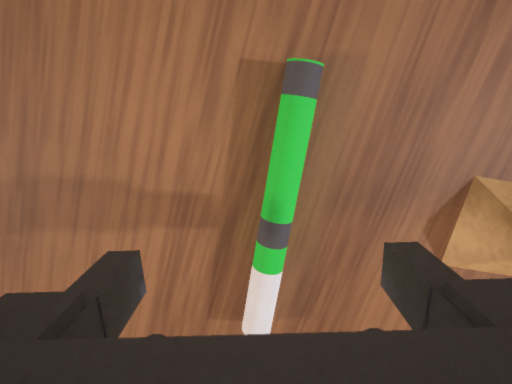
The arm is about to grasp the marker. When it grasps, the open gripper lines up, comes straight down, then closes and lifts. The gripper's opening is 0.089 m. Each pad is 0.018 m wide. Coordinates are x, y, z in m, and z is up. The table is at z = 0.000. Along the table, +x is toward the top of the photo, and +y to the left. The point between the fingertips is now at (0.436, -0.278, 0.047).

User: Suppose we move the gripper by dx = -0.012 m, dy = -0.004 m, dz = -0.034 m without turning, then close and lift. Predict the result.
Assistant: It slips out of the fingers as they lift.

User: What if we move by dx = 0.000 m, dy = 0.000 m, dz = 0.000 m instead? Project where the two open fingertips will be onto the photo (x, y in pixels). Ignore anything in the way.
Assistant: (144, 271) and (383, 263)

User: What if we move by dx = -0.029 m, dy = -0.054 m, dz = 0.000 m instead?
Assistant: (285, 335) and (508, 329)
